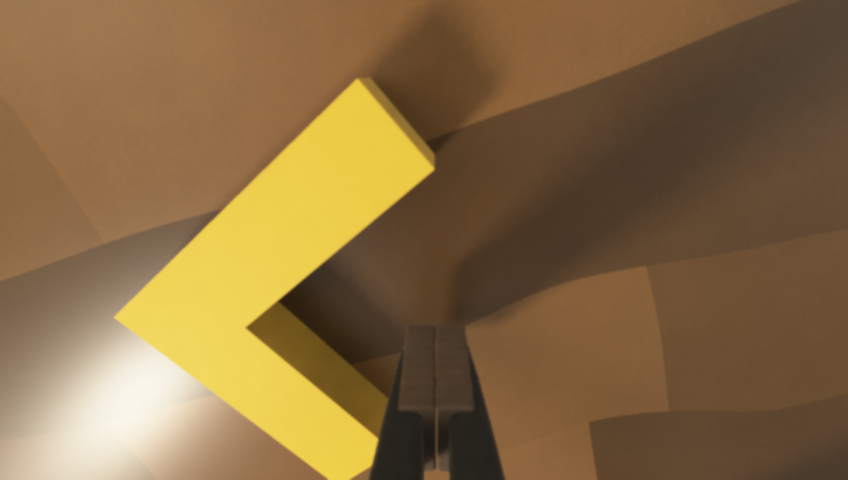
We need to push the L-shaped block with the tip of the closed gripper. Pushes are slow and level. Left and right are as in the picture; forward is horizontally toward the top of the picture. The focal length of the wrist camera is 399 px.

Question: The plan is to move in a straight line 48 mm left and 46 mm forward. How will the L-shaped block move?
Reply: It slides, and turns counterclockwise by about 40° (seen from above).
